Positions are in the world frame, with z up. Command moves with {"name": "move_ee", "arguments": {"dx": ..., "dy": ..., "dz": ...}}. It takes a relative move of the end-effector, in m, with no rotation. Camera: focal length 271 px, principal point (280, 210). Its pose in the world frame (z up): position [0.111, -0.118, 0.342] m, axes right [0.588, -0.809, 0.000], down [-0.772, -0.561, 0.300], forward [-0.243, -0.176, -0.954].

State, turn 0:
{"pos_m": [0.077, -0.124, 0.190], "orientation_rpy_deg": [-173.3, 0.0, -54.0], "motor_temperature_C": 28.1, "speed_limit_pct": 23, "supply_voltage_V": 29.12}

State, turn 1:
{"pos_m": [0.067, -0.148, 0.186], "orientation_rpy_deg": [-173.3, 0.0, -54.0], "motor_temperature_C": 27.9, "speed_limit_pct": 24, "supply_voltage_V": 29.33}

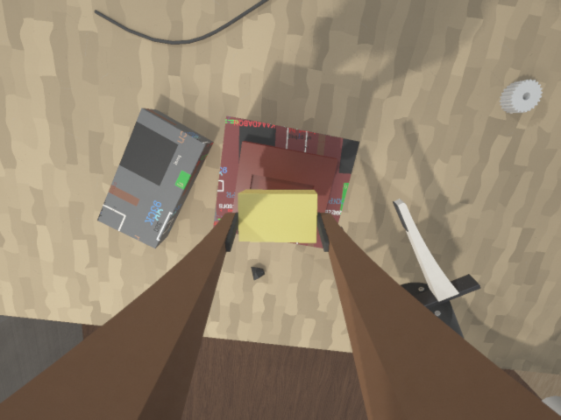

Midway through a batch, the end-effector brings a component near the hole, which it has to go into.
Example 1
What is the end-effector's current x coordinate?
0.067 m

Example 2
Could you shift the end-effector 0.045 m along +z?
{"name": "move_ee", "arguments": {"dx": 0.000, "dy": 0.000, "dz": 0.045}}

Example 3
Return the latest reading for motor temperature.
27.9 C

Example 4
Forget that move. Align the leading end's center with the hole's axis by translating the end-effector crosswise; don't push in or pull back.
{"name": "move_ee", "arguments": {"dx": -0.001, "dy": 0.000, "dz": 0.000}}
